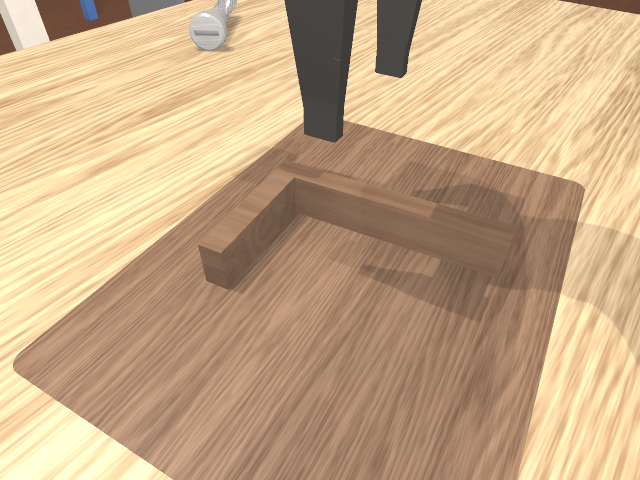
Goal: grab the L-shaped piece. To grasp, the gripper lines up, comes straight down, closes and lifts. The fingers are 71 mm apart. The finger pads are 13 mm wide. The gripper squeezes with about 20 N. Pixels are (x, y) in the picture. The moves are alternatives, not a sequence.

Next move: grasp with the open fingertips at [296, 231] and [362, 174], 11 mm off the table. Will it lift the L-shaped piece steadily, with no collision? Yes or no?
Yes

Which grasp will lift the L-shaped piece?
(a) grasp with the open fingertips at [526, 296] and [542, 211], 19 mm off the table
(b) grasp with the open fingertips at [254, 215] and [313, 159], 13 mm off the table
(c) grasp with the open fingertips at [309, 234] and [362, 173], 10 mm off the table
(c)

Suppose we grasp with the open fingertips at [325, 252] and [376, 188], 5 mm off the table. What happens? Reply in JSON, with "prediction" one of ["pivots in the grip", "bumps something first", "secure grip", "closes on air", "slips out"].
{"prediction": "secure grip"}

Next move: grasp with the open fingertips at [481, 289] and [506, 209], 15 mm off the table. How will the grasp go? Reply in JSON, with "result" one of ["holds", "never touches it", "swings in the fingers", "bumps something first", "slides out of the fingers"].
{"result": "holds"}

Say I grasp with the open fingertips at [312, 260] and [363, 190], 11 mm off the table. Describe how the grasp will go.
It's held firmly, and lifts cleanly.

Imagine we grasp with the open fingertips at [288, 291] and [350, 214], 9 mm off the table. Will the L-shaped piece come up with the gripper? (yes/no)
no
